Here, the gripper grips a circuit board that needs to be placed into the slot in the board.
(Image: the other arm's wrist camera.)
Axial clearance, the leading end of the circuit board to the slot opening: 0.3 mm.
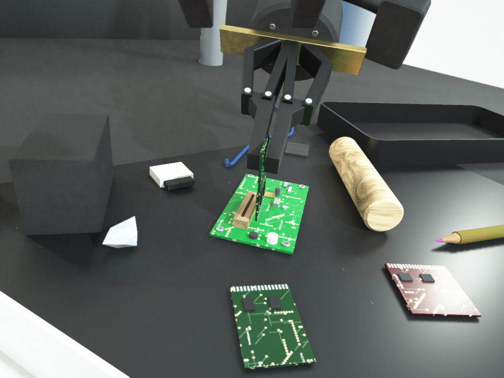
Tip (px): (259, 209)
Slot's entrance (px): (248, 204)
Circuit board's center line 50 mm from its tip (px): (265, 143)
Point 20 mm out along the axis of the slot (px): (250, 180)
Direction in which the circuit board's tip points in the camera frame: [-0.06, 0.89, 0.46]
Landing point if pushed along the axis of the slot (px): (259, 209)
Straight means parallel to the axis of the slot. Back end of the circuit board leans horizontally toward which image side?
Left
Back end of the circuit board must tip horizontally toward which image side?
Right
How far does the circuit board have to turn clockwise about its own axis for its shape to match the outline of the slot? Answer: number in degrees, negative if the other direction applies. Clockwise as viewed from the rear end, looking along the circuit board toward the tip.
4
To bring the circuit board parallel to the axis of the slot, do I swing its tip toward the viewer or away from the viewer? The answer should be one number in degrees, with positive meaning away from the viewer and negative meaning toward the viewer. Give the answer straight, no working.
1
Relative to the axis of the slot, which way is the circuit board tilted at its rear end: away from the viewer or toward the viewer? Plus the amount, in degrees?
Away, 1°
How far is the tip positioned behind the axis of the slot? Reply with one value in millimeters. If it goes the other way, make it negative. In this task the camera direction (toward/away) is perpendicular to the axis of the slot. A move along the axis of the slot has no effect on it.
-4.7
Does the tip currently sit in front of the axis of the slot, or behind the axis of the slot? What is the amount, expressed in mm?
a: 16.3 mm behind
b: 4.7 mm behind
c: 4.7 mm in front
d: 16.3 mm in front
c
